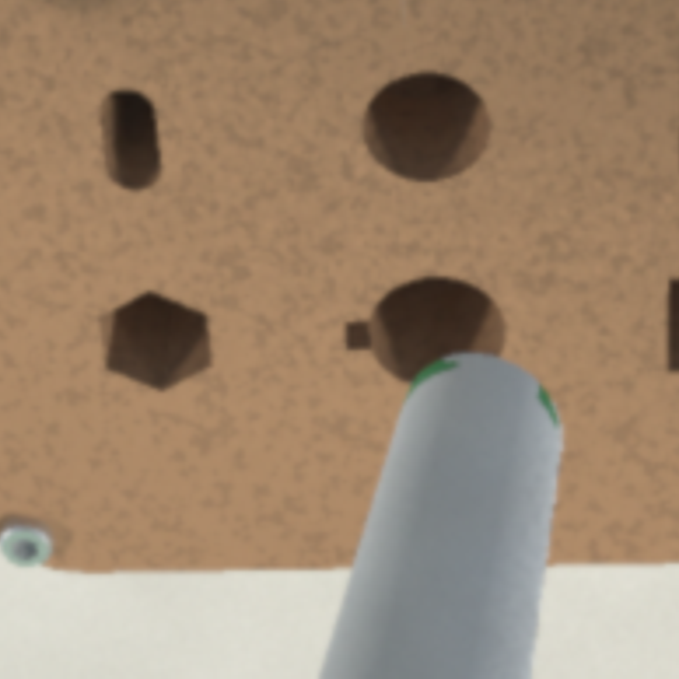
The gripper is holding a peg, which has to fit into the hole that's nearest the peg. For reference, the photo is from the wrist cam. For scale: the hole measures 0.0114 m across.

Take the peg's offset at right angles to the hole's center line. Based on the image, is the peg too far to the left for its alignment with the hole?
No
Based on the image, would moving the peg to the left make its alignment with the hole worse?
No
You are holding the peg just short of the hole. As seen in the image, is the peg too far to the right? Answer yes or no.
Yes
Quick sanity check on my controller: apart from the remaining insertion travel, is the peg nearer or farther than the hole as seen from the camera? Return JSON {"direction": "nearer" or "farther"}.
{"direction": "nearer"}
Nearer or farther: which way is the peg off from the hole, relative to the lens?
Nearer
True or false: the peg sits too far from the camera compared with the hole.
False
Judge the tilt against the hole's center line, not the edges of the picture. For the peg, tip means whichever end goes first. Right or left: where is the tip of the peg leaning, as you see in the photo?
right
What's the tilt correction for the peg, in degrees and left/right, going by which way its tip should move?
10° left
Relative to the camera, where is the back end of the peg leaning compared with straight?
Toward the camera
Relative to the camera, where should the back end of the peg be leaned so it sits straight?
Away from the camera
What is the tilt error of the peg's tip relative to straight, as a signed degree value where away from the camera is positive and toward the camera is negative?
+13°
